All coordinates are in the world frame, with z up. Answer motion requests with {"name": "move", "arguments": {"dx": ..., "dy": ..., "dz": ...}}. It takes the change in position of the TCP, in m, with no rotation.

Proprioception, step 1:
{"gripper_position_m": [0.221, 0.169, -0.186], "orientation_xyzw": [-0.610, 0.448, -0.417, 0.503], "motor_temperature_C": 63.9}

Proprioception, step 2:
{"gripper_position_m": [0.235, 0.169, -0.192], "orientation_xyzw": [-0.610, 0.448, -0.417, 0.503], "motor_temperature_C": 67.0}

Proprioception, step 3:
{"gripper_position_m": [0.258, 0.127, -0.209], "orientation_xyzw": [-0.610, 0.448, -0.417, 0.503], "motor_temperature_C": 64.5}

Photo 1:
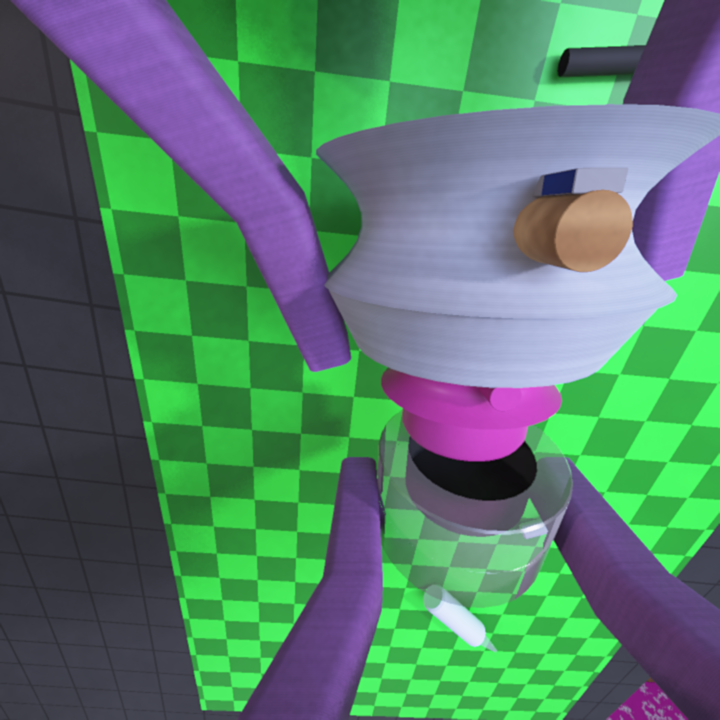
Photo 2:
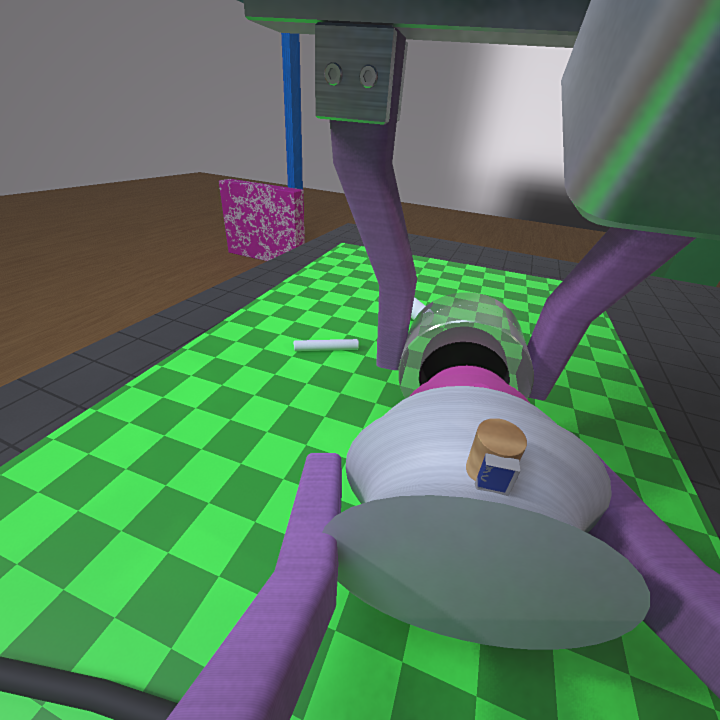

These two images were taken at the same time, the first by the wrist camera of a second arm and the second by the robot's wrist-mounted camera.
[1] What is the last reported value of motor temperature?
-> 64.5 C
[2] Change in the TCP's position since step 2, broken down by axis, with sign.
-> [0.023, -0.042, -0.017]
